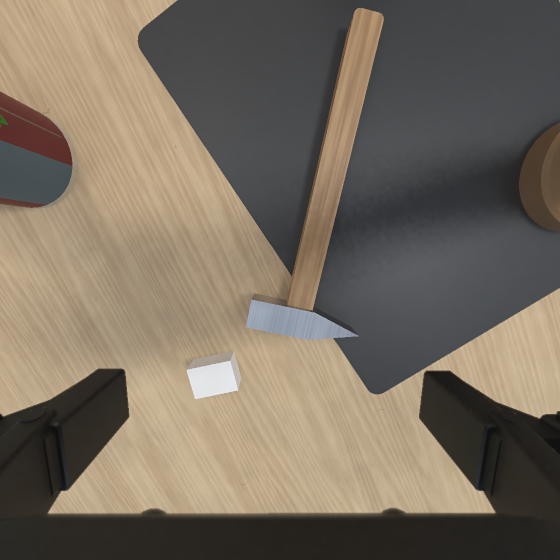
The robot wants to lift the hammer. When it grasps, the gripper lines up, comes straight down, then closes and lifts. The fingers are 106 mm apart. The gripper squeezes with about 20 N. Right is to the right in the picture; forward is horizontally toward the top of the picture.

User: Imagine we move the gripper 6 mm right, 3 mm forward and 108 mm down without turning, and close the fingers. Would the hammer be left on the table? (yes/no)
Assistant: yes

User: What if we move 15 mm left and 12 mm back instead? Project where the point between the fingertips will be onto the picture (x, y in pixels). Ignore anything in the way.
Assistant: [234, 423]

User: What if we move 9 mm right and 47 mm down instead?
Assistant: [291, 341]
